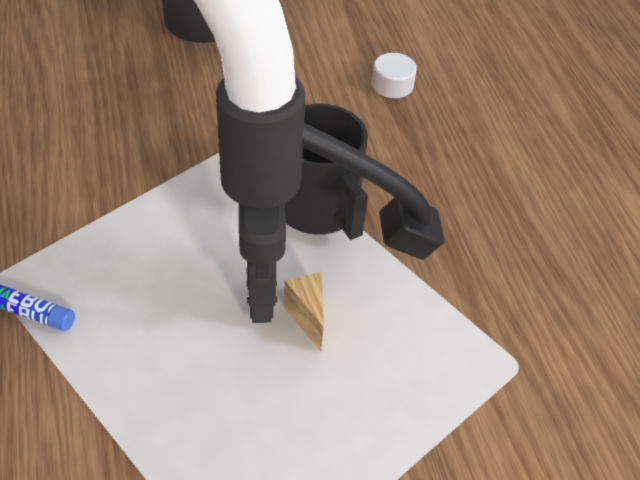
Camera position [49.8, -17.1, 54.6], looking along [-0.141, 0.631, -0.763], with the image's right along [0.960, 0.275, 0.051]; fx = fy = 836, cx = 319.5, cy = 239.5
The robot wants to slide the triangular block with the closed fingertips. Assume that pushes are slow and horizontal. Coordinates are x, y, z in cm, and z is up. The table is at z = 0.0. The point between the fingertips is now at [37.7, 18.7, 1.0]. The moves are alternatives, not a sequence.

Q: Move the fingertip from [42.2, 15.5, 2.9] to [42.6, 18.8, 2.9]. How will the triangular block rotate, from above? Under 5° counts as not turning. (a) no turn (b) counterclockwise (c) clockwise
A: b

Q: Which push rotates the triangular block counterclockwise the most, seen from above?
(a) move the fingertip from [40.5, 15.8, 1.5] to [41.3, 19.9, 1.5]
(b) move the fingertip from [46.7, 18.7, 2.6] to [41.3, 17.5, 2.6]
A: (a)

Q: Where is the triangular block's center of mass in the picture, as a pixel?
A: [308, 305]

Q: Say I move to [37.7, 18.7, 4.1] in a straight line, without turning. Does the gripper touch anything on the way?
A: No.

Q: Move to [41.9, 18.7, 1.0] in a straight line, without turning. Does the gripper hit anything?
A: Yes

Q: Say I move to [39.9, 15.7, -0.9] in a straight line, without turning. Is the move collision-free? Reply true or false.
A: false
